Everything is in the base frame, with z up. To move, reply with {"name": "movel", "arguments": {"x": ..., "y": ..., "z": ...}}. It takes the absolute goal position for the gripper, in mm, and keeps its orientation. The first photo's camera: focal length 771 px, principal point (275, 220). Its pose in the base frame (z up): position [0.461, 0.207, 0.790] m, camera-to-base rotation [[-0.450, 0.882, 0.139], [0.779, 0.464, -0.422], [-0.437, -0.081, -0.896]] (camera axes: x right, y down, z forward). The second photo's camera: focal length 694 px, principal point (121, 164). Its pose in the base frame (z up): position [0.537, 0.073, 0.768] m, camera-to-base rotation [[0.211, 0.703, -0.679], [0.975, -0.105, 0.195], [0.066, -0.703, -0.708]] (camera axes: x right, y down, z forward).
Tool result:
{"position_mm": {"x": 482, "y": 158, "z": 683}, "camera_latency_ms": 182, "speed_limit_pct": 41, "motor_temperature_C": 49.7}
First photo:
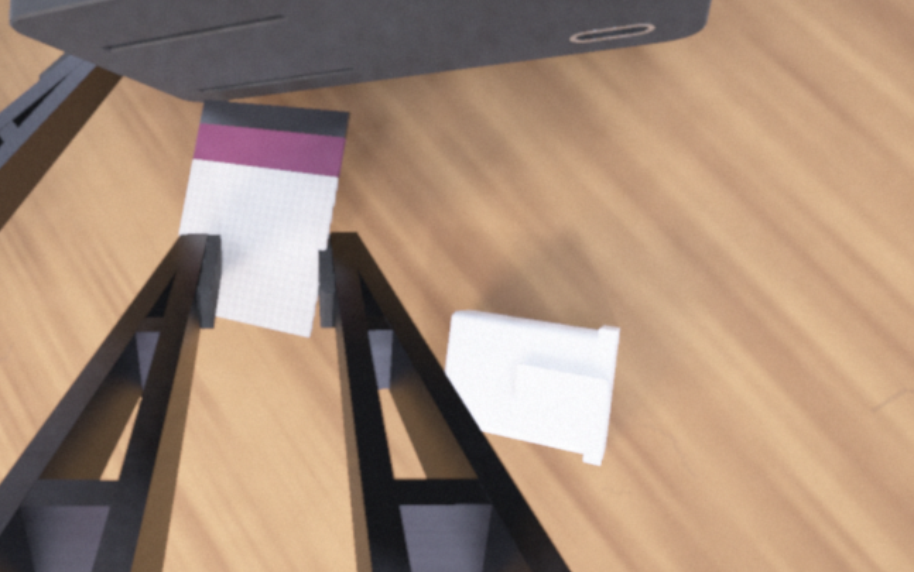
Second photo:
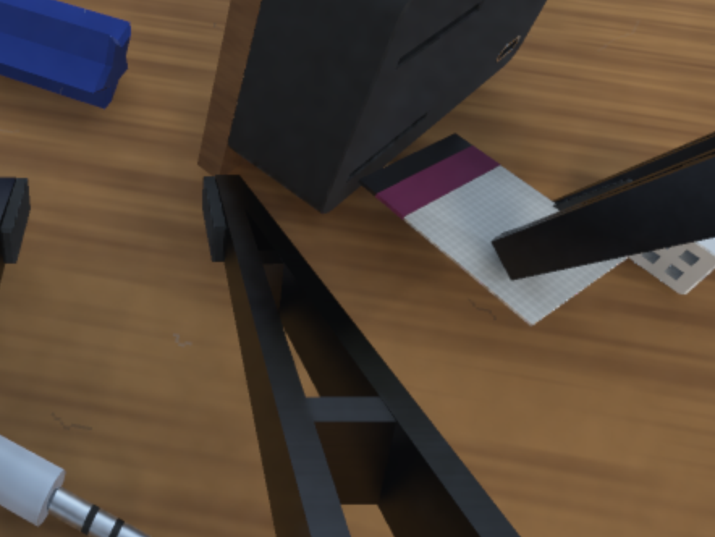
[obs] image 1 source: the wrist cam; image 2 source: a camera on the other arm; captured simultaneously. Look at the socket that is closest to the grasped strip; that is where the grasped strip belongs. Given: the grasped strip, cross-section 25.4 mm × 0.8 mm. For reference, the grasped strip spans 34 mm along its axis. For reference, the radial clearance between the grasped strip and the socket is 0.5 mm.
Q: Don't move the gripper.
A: {"name": "movel", "arguments": {"x": 482, "y": 158, "z": 683}}
